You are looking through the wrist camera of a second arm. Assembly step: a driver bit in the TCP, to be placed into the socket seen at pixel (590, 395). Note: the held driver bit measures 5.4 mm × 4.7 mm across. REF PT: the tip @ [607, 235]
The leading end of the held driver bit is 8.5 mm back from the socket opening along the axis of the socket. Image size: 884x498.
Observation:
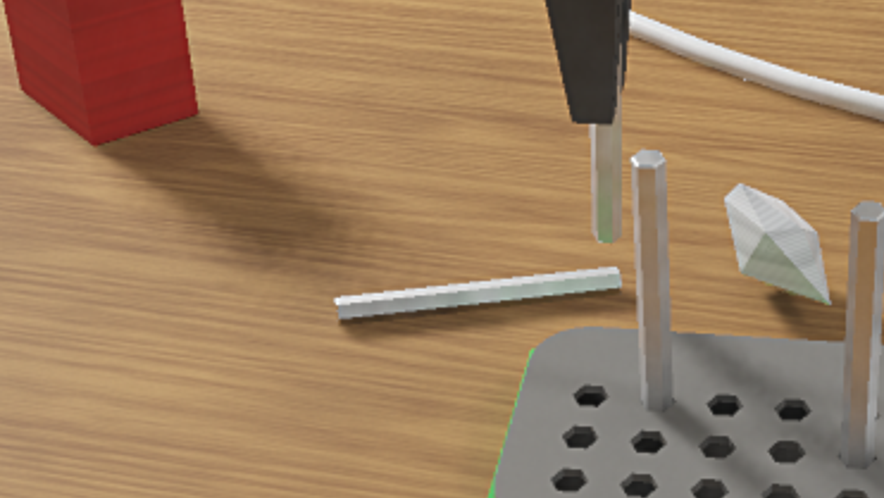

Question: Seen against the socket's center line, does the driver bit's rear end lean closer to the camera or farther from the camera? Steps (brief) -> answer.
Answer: Tip at [607, 235]
20 mm back along its center line: [606, 145]
If it were straight, that would be at [602, 139]
The difference has a component of 5.5 px closer to the camera
At about 3.28 px/mm, that's 5.5 / 3.28 = 1.7 mm
Its rear end leans asin(1.7 / 20) = 5° that way, so its tip points farther from the camera
Final answer: Closer
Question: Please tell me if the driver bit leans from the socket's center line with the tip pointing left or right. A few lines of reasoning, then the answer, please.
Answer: Tip at [607, 235]
20 mm back along its center line: [606, 145]
If it were straight, that would be at [602, 139]
The difference has a component of 3.6 px right
At about 5.89 px/mm, that's 3.6 / 5.89 = 0.6 mm
Its rear end leans asin(0.6 / 20) = 2° that way, so its tip points left
Final answer: Left
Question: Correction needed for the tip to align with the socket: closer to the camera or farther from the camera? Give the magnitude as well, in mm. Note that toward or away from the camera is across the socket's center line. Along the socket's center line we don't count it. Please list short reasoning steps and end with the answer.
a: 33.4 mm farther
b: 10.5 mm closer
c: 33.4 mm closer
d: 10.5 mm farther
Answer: Tip at [607, 235], socket at [590, 395]
Gap along the axis ≈ 8.5 mm
Pushed straight in, it lands at [609, 274]
Its miss has a component of 120.3 px farther from the camera
Scale that way ≈ 3.6 px/mm
Offset = 120.3 / 3.6 = 33.4 mm
Final answer: c
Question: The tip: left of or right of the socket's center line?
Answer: Right
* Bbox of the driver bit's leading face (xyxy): [593, 226, 621, 244]
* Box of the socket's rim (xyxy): [573, 385, 608, 406]
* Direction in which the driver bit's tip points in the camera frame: [0.01, 0.68, 0.74]
